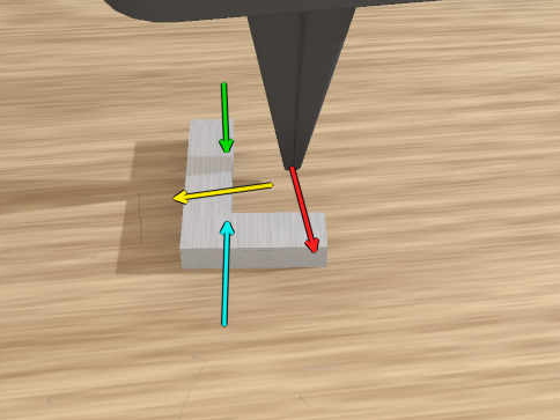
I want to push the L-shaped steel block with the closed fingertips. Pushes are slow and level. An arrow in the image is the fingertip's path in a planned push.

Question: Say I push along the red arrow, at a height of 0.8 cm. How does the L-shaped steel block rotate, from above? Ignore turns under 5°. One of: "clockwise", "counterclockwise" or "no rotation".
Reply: clockwise
